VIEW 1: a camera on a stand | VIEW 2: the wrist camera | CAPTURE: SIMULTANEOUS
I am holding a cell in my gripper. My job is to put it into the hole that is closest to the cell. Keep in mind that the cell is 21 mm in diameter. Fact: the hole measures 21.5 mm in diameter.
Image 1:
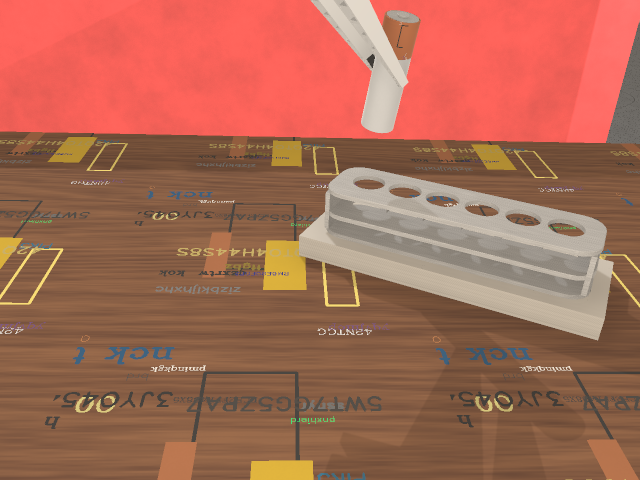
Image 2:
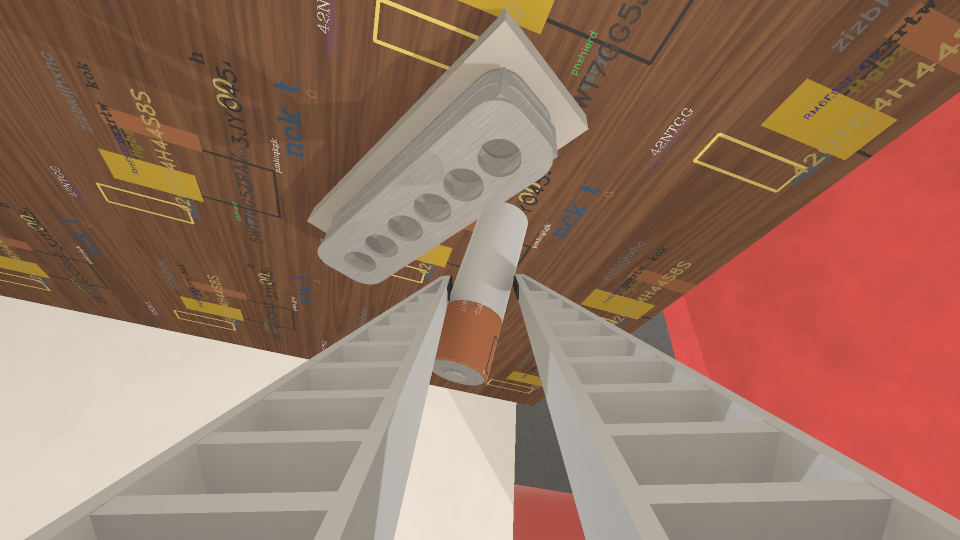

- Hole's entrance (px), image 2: (499, 158)
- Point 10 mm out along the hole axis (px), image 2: (498, 171)
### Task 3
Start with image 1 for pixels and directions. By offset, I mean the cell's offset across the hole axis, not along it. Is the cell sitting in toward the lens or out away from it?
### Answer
out
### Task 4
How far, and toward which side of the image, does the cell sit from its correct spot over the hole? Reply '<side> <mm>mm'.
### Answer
right 2mm
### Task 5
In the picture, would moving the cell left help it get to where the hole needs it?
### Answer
Yes
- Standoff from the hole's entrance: 37 mm
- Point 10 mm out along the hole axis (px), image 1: (370, 168)
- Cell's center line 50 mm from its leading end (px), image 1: (394, 50)
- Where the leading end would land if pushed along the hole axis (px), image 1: (372, 179)
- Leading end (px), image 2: (503, 219)
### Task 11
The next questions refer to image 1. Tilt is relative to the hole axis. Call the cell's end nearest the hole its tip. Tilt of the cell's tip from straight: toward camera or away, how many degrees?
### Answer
Away, 7°
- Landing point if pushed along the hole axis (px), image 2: (507, 166)
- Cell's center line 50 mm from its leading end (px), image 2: (472, 320)
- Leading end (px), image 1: (377, 125)
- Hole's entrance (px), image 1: (369, 182)
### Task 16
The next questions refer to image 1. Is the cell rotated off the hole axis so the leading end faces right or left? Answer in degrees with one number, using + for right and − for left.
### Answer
-8
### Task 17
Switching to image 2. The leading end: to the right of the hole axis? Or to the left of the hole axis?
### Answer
Right
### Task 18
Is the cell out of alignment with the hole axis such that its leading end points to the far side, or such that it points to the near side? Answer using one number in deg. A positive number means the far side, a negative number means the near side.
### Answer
-4
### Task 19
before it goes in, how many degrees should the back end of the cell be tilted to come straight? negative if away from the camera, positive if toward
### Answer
+4°
